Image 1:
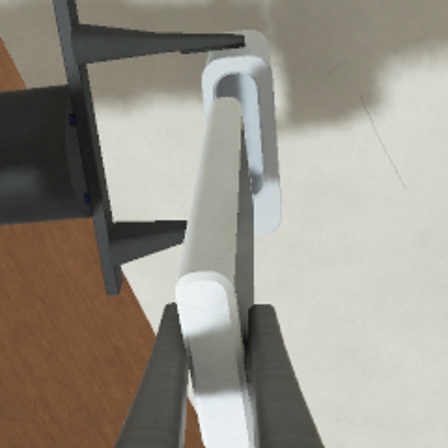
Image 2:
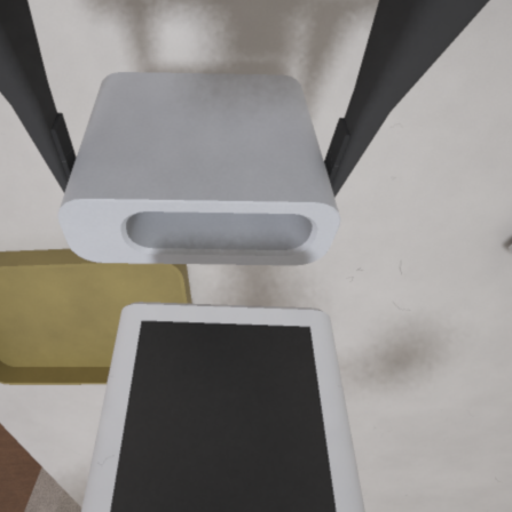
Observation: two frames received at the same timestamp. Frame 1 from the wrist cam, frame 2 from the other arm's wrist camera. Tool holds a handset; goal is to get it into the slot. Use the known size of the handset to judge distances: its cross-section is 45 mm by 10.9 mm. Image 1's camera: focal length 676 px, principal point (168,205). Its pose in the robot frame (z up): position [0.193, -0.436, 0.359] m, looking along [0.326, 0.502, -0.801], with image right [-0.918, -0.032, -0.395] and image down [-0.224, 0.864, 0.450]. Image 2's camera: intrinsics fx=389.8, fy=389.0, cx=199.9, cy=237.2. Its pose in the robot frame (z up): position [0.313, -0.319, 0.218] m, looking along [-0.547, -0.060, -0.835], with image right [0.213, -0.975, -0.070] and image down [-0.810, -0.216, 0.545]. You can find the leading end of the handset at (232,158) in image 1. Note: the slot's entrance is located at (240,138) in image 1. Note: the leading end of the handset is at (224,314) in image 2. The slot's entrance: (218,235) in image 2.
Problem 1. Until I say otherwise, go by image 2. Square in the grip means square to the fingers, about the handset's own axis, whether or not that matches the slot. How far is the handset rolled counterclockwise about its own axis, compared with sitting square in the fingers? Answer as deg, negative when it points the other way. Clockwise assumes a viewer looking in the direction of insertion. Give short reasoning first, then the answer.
Across its leading end, its midline runs from (129,311) to (322,317)
Square in the fingers, that would run from (128,304) to (318,323)
So it's rolled about 8° counterclockwise
Answer: +8
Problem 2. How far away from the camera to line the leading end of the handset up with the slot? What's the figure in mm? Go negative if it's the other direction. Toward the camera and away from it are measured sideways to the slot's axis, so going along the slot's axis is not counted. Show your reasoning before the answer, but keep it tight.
Image 2: leading end at (224,314), slot at (218,235)
Image 1: leading end at (232,158), slot at (240,138)
Let g be the gap along the axis, d the offset away from image 2's camera, and s the offset to the right in image 2
s ≈ 0.8 mm
In image 2 it looks 17.6 mm out along the axis: 0.77 g + 0.64 d = 17.6
In image 1 it looks -2.4 mm across the axis (right is positive): 0.98 d - 0.21 s = -2.4
Solving: g = 24.8 mm, d = -2.3 mm
Answer: +2.3
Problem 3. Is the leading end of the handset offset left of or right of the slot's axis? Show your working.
Leading end at (224,314), slot at (218,235)
Gap along the axis ≈ 24.7 mm
Pushed straight in, it lands at (221,229)
Its miss has a component of 3.1 px right
Scale that way ≈ 3.8 px/mm
Offset = 3.1 / 3.8 = 0.8 mm
Answer: right
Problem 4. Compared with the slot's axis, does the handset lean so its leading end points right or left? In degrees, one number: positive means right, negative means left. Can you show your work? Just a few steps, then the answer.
Leading end at (224,314)
30 mm back along its center line: (222,469)
If it were straight, that would be at (229,470)
The difference has a component of 7.0 px left
At about 5.81 px/mm, that's 7.0 / 5.81 = 1.2 mm
Its back end leans asin(1.2 / 30) = 2° that way, so its leading end points right
Answer: +2
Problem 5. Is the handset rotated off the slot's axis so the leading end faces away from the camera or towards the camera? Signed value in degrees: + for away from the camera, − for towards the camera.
0
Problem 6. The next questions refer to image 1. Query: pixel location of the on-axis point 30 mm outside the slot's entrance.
(238,164)
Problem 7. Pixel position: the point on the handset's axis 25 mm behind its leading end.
(230,187)
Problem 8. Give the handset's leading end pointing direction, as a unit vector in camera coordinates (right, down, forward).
[0.11, -0.43, 0.90]
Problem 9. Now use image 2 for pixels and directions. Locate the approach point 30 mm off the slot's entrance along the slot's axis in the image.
(221,341)
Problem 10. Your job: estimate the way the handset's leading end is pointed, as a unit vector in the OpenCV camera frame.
[0.05, -0.77, 0.64]
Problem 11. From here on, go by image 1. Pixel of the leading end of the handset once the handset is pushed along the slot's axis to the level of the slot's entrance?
(234,137)
